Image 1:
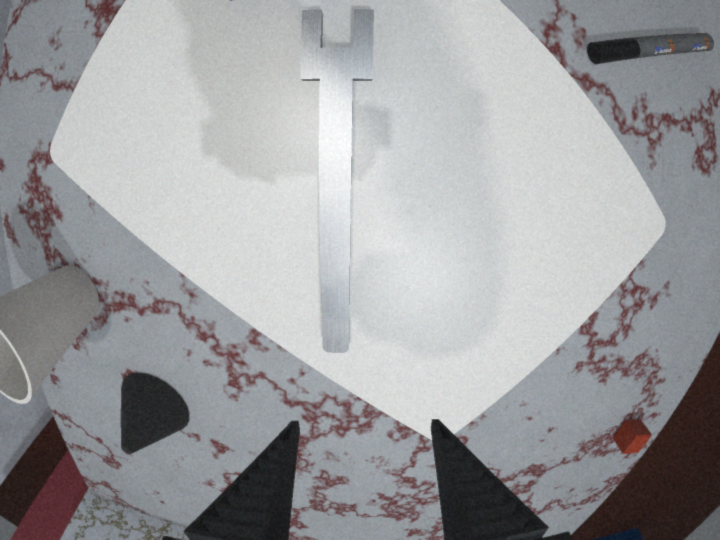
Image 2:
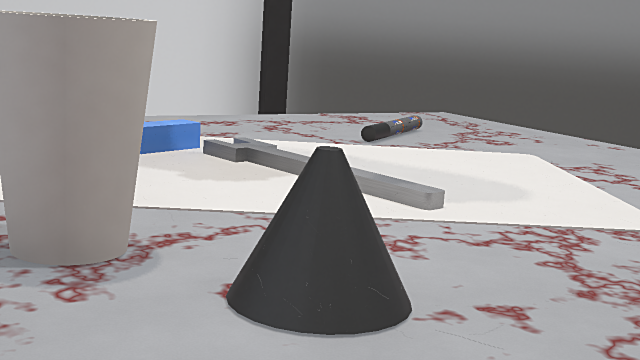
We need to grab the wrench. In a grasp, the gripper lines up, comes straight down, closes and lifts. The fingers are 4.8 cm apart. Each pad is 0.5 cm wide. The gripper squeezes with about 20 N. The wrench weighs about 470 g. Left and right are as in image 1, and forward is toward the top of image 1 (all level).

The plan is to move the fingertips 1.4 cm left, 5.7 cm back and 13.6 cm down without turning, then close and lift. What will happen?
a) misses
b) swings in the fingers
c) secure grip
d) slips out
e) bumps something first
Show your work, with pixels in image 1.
Open fingertips: [312, 347] and [376, 346]
Their height above the table: 0.9 cm
Way in: clear.
The fingers overlap it by 0.3 cm from their tips.
Width at the pads: 1.9 cm
Once gripped, the pads press on it head-on.
Weight: about 470 g
Center of mass: [335, 176], 12.5 cm horizontally from the middle of where it's gripped
That's more twist than the pads can resist.
Answer: b

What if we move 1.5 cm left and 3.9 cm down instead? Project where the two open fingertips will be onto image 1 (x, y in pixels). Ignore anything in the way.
[277, 362] and [383, 363]

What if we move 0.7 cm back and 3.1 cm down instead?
[310, 385] and [419, 384]

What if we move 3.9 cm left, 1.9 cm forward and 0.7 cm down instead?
[194, 368] and [321, 373]

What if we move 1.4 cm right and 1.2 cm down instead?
[340, 405] and [462, 401]

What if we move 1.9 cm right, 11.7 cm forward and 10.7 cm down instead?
[354, 93] and [444, 95]

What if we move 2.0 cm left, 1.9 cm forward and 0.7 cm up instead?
[233, 395] and [379, 398]

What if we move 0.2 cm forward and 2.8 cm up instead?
[287, 483] and [444, 481]

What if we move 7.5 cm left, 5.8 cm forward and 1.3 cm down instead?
[102, 265] and [211, 263]
